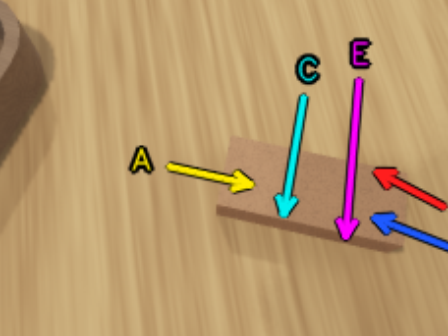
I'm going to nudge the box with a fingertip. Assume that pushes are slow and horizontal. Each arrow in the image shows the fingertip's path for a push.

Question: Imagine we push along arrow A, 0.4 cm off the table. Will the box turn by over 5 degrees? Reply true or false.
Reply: false
